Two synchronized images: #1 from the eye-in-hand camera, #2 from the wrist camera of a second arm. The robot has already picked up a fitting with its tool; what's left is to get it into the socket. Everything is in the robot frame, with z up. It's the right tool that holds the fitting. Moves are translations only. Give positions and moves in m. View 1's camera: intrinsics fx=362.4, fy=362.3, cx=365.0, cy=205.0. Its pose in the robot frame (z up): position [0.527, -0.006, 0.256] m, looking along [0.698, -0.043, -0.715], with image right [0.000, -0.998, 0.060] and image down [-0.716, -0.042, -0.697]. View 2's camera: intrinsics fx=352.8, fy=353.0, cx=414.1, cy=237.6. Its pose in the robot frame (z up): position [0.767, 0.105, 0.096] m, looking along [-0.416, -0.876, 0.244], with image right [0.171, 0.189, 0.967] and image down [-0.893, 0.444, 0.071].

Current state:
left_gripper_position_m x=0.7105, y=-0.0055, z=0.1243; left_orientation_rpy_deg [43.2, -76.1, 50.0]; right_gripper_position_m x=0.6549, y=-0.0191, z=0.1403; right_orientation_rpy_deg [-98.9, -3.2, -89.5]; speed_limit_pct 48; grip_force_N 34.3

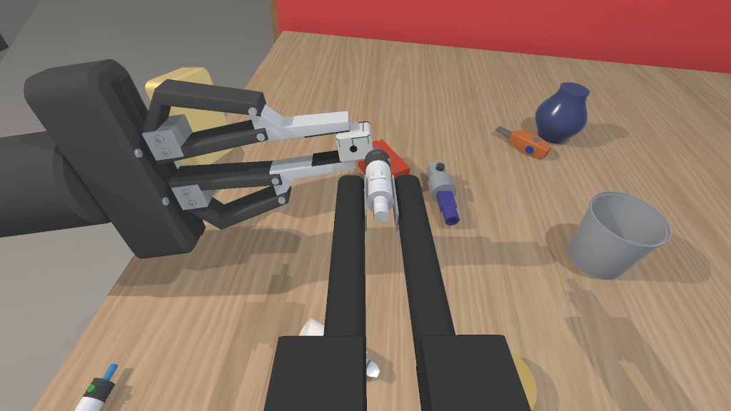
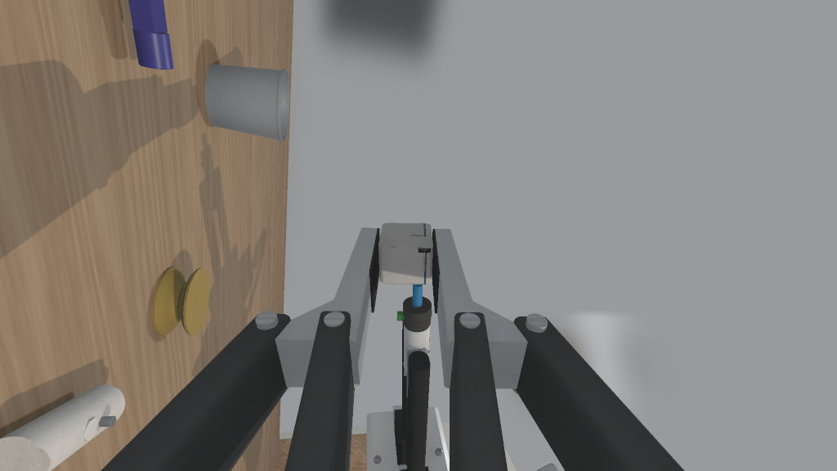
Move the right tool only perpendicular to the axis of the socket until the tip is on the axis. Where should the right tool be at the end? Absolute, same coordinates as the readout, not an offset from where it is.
x=0.6537, y=-0.0067, z=0.1331
